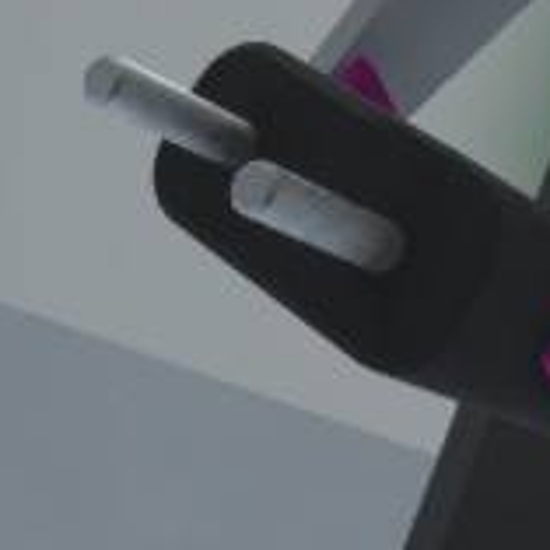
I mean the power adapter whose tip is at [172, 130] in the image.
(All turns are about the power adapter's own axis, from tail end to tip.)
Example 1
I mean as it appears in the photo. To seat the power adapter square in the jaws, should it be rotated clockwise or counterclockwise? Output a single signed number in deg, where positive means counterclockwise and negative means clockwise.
6
